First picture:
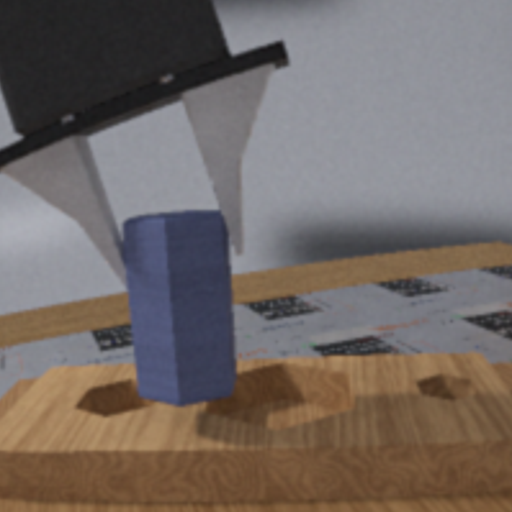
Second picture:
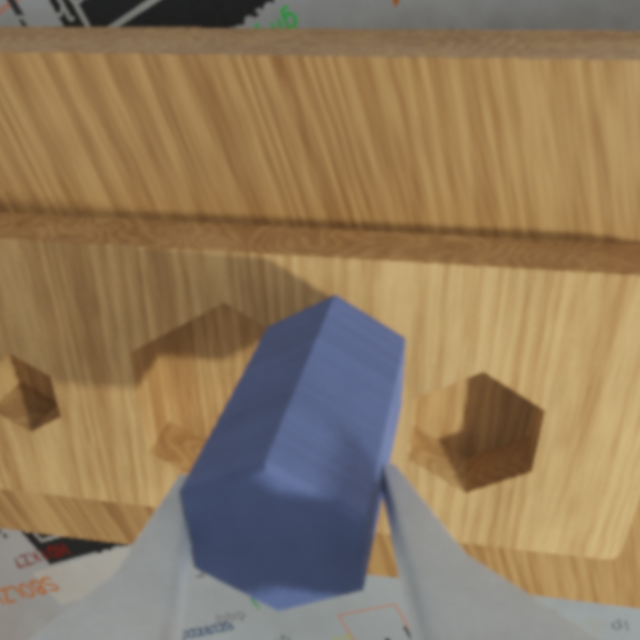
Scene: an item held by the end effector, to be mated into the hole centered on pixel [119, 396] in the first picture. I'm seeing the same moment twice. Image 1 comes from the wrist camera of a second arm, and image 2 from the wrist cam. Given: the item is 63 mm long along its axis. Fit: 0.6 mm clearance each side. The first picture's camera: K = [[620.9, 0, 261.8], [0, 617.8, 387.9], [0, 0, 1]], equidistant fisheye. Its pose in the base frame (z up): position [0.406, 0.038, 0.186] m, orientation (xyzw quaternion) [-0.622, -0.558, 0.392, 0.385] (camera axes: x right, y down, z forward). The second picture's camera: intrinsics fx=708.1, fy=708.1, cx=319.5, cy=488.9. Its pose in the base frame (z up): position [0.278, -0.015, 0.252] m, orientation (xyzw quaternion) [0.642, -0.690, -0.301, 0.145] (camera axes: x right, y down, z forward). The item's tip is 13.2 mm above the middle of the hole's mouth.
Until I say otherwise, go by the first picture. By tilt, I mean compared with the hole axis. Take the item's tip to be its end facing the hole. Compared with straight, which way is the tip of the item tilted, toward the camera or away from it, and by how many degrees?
Toward the camera, 2.9°
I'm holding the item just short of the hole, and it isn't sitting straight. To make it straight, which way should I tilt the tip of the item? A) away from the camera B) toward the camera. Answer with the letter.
A
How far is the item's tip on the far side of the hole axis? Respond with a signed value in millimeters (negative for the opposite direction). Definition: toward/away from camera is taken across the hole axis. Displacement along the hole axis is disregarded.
-33.7
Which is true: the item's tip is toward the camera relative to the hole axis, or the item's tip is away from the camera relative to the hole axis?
toward
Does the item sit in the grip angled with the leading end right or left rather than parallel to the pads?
left
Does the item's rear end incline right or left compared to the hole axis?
right
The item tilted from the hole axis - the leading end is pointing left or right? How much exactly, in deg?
1.7 degrees left
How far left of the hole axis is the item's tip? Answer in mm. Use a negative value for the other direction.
-27.3
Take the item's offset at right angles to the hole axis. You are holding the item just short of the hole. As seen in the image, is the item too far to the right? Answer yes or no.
Yes
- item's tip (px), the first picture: (189, 389)
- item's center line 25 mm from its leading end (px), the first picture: (183, 321)
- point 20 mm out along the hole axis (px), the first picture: (111, 351)
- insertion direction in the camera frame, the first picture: [0.06, 0.92, 0.40]
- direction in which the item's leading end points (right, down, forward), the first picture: [0.04, 0.94, 0.35]
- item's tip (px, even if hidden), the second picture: (336, 365)
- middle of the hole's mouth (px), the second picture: (473, 436)
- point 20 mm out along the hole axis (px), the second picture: (472, 479)
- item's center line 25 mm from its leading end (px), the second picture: (315, 424)
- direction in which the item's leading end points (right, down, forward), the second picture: [0.20, -0.64, 0.74]
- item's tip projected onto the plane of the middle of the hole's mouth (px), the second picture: (345, 341)
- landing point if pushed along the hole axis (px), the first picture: (193, 421)
